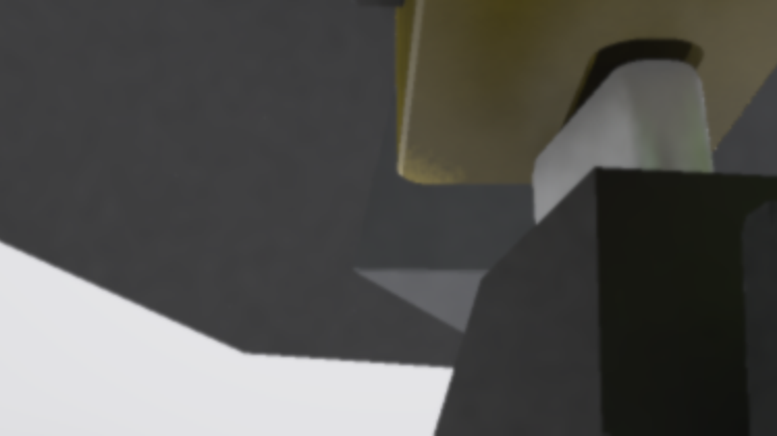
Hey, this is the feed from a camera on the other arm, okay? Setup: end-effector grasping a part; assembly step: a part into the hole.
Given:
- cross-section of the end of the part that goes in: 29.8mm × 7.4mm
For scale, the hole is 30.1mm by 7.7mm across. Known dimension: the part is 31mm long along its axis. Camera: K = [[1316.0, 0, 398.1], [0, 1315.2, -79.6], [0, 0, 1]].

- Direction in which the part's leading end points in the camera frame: [-0.02, -0.87, 0.49]

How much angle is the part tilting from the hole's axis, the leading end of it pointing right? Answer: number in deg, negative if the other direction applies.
0

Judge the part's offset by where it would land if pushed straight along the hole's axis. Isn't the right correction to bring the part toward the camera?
Yes

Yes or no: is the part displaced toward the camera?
No
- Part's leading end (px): (608, 120)

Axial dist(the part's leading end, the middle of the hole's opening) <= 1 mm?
Yes
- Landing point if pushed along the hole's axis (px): (608, 119)
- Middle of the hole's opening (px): (620, 110)
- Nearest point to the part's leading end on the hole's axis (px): (620, 111)

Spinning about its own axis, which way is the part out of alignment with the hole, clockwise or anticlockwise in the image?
It's out clockwise.
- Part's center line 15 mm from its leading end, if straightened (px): (624, 286)

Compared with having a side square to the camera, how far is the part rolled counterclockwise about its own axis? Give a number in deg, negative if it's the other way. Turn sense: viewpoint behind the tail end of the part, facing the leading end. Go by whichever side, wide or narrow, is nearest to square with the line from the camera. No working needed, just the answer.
-21

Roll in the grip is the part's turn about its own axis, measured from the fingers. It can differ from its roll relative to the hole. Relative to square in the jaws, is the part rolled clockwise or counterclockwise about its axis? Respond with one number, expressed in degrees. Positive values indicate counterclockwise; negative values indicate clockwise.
0
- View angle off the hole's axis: 70°
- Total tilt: 0°
